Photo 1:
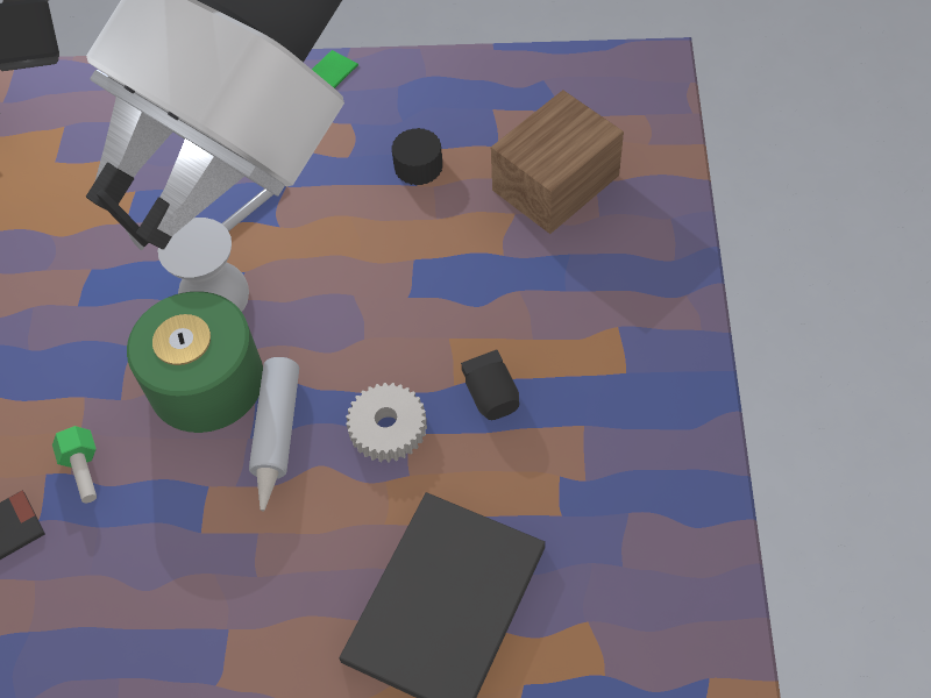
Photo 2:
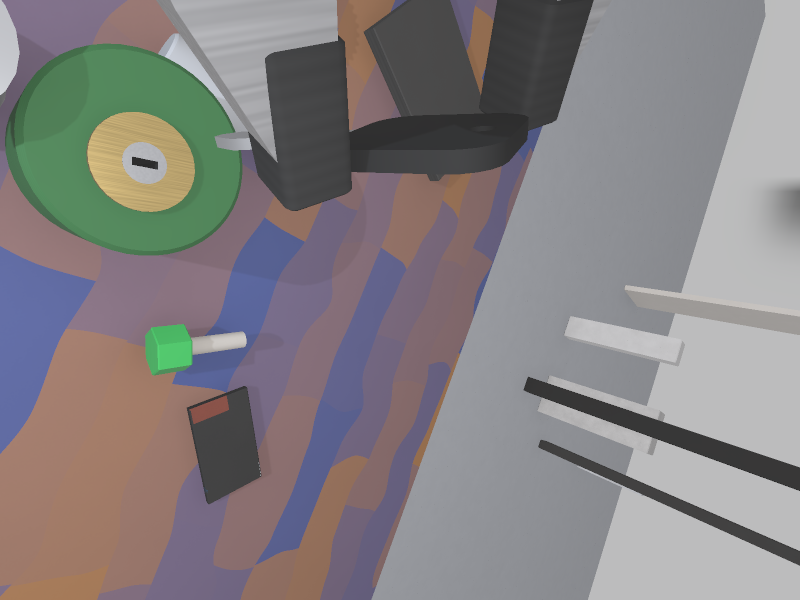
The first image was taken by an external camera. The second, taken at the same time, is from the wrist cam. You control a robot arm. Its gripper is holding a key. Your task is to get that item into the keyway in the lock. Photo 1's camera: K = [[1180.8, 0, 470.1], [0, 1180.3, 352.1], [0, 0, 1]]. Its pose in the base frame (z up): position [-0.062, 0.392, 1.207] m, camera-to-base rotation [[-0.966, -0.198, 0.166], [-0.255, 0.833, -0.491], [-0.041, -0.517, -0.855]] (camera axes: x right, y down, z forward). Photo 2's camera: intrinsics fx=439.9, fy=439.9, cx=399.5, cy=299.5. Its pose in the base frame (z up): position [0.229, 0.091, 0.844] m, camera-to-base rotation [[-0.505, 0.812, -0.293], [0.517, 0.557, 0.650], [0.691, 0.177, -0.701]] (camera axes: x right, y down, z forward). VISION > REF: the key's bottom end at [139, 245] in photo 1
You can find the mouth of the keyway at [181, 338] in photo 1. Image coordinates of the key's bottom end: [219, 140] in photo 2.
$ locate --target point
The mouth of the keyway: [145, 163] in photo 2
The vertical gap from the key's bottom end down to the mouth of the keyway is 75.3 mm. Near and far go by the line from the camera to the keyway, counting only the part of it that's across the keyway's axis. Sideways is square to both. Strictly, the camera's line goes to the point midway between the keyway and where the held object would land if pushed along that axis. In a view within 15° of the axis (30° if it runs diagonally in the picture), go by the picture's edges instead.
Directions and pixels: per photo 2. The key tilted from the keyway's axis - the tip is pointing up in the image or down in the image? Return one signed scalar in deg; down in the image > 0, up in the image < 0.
-2
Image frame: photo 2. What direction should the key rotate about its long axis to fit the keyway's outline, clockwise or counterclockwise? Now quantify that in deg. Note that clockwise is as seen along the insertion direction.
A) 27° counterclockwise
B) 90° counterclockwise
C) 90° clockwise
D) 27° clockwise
D
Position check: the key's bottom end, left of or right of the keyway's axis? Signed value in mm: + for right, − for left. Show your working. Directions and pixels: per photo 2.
Tip at [219, 140], keyway at [145, 163]
Gap along the axis ≈ 75.3 mm
Pushed straight in, it lands at [122, 159]
Its miss has a component of 22.0 px left
Scale that way ≈ 3.54 px/mm
Offset = 22.0 / 3.54 = 6.2 mm
So: -6.2
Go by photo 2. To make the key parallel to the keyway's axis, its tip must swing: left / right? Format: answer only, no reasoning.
Right
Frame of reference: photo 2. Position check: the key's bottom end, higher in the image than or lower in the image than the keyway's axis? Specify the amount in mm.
Higher, 1.0 mm
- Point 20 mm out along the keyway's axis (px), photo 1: [171, 318]
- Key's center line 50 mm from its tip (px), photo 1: [120, 214]
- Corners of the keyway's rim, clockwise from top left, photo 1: [177, 333], [182, 332], [185, 343], [180, 344]
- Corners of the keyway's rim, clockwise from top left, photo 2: [132, 156], [158, 161], [157, 169], [131, 164]
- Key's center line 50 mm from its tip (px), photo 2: [471, 139]
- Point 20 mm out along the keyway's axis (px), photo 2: [164, 160]
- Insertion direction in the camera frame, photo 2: [-0.69, -0.18, 0.70]
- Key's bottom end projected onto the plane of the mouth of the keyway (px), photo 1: [178, 329]
